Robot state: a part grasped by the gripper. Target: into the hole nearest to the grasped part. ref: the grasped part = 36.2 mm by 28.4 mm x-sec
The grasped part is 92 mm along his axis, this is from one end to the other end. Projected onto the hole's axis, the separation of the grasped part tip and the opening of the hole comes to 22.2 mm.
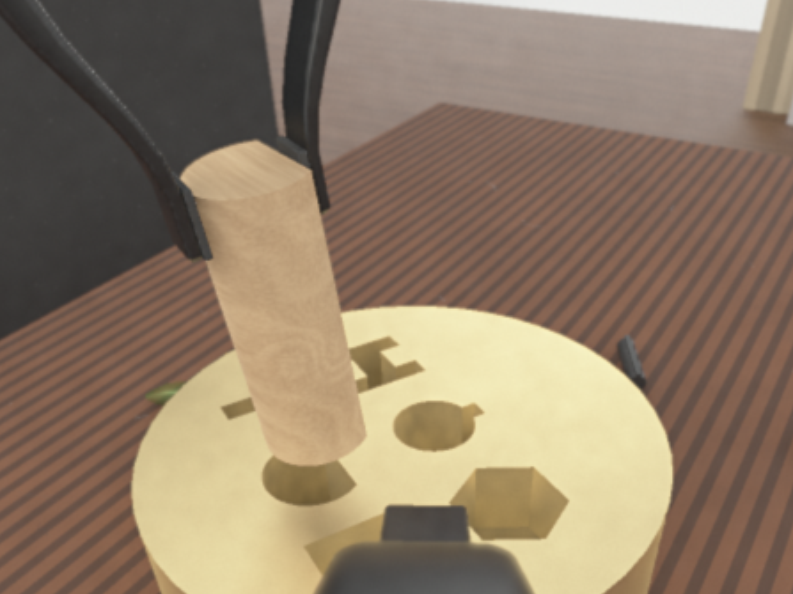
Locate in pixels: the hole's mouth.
(312, 471)
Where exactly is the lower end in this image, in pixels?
(318, 428)
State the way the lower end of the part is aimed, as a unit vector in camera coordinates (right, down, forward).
[0.10, 0.73, 0.68]
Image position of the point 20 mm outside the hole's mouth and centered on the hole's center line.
(306, 427)
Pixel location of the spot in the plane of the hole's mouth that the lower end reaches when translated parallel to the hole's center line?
(324, 477)
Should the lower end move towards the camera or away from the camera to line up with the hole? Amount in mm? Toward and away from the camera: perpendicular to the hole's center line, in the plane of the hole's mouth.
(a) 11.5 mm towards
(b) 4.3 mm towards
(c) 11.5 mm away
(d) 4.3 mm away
d
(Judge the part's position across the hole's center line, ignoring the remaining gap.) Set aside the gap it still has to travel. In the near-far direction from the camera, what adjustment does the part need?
Move it farther from the camera.
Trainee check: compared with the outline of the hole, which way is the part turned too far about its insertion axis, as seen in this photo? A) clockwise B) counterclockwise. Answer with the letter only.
B
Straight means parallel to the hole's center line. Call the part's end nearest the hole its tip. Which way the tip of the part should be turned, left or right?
It should be turned to the left.
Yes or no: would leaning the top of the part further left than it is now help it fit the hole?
no
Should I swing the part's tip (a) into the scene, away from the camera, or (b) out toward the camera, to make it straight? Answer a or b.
b
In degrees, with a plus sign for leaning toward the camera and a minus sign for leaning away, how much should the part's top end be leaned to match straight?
-2°
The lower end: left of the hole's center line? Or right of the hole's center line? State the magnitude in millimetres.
right, 4.1 mm
